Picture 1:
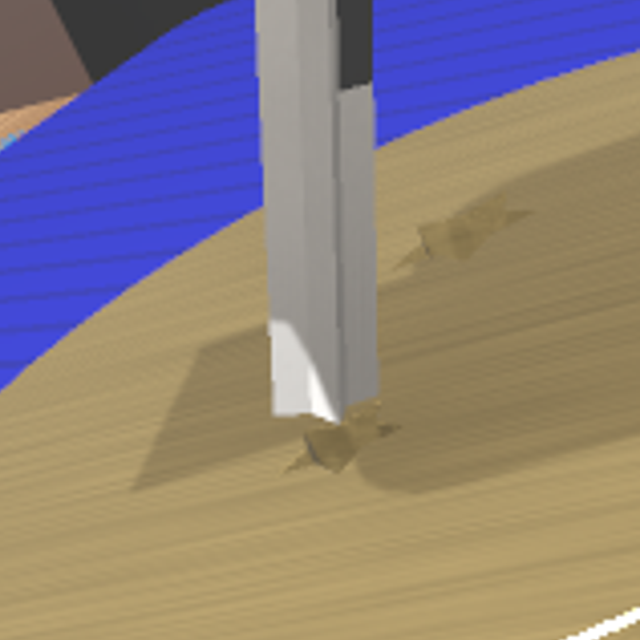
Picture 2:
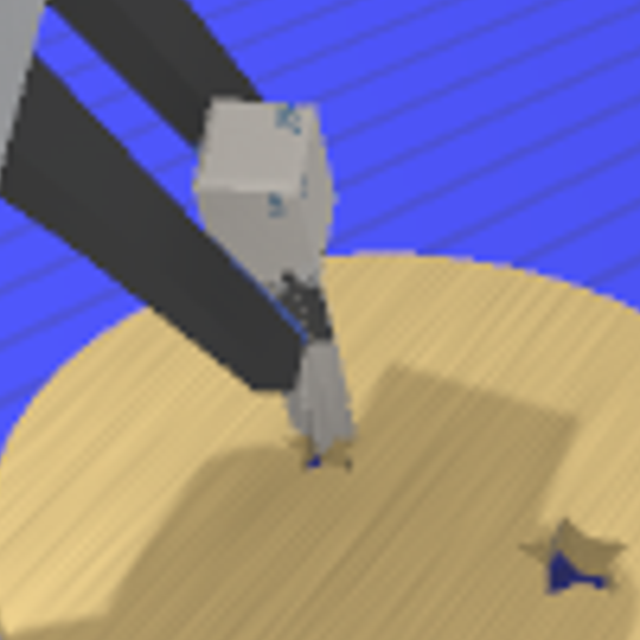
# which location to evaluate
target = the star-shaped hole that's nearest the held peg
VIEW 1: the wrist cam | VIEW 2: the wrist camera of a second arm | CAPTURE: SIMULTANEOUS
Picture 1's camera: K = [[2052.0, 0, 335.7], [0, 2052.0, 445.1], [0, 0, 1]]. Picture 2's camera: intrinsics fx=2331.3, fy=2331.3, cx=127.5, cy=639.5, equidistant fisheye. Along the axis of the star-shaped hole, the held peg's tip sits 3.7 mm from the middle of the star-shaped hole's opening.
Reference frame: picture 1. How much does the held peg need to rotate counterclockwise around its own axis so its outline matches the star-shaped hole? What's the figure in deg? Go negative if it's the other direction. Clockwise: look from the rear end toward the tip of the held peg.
-19.7
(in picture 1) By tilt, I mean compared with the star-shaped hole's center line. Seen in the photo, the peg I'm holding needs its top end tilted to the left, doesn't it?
Yes
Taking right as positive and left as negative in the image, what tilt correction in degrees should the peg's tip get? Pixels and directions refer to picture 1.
20.6°
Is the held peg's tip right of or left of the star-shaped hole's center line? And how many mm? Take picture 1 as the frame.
0.1 mm right
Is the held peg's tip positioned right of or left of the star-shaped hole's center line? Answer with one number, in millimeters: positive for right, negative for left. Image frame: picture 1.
0.1
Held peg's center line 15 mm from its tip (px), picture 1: (314, 210)
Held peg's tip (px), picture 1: (320, 397)
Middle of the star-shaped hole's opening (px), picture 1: (340, 440)
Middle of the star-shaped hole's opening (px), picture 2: (323, 446)
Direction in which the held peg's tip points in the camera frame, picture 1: [0.02, 0.85, 0.52]
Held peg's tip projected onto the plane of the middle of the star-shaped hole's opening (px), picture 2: (324, 447)
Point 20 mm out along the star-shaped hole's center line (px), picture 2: (333, 322)
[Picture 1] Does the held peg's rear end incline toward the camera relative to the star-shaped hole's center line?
Yes
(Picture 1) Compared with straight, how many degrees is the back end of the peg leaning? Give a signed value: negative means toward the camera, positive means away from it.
-10.9°
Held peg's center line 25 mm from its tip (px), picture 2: (300, 324)
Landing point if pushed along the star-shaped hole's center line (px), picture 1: (341, 439)
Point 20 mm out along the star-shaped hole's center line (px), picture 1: (225, 204)
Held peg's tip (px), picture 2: (326, 424)
